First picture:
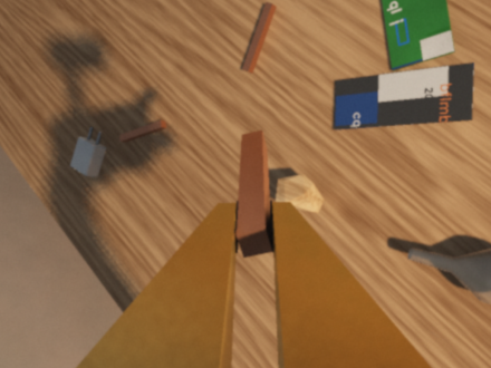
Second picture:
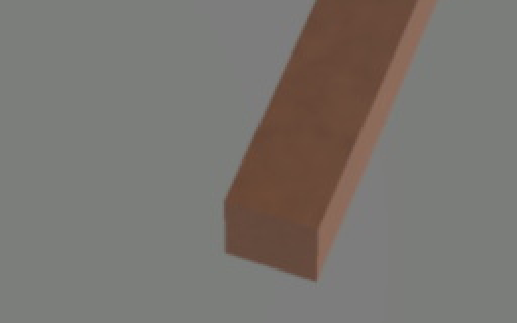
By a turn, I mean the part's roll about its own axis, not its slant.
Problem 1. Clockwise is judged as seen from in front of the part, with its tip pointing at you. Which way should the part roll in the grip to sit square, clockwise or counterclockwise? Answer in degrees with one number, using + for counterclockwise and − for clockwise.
13
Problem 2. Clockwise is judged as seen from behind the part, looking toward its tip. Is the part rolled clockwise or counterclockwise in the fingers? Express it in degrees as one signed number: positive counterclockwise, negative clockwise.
13
